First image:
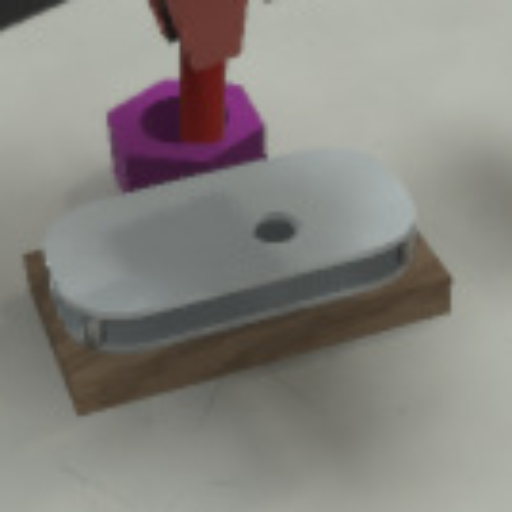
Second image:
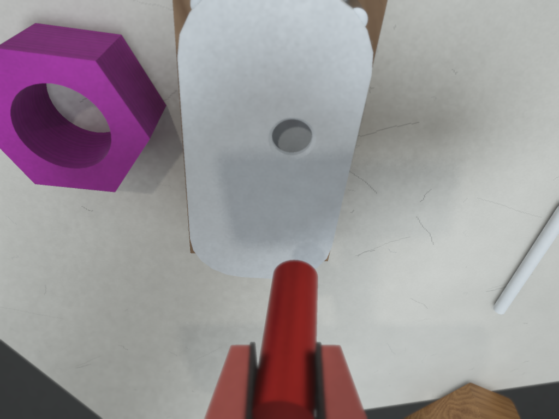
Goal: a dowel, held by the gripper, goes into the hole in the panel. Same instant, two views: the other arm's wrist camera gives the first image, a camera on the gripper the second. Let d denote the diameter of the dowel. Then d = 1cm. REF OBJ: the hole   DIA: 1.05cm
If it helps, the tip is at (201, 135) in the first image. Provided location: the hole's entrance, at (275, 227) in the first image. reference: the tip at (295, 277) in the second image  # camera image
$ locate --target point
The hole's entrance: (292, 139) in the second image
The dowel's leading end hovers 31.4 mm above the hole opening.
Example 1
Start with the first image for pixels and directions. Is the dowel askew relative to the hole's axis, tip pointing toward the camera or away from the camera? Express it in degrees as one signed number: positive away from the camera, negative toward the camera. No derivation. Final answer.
-8
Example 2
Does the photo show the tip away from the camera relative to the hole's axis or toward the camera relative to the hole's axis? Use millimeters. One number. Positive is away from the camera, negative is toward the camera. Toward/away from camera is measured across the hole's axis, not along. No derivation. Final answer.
-6.7
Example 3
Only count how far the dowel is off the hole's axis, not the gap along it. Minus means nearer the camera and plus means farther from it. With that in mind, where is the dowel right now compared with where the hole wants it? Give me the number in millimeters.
-6.7 mm
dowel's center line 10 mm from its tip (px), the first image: (202, 93)
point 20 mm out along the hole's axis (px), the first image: (272, 156)
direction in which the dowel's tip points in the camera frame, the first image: [-0.04, 0.81, 0.58]
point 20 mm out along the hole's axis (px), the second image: (294, 185)
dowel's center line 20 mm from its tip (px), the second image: (288, 352)
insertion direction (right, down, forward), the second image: [-0.01, -0.63, 0.78]
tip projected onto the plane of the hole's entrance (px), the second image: (292, 191)
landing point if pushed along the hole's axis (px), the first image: (210, 248)
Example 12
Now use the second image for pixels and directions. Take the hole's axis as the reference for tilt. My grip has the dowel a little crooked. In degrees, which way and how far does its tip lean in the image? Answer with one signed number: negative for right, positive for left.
-5°
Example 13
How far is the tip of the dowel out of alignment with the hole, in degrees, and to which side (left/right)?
5 degrees, right
